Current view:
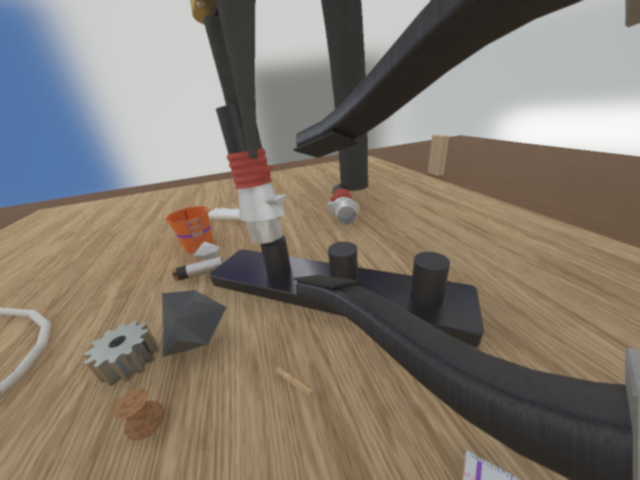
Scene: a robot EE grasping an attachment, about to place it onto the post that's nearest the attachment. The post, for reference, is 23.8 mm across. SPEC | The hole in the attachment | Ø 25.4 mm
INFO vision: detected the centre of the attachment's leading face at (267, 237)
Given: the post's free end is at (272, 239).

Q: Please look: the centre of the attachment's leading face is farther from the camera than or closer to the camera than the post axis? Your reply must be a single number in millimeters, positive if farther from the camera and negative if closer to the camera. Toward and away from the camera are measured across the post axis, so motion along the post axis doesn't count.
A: -1.2
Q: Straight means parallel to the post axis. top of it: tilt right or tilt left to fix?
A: right
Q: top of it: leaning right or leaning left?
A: left
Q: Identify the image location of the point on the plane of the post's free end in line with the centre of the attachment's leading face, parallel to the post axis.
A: (268, 241)
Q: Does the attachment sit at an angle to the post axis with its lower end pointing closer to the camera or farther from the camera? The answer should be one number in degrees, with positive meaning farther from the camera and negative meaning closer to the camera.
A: -6
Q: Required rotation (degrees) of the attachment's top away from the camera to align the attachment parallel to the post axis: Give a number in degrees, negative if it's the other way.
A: -6
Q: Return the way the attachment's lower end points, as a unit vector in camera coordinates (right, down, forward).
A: [0.15, 0.91, 0.39]
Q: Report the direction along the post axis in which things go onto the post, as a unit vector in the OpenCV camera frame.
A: [0.09, 0.87, 0.48]
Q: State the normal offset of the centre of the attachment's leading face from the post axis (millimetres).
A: 4.2
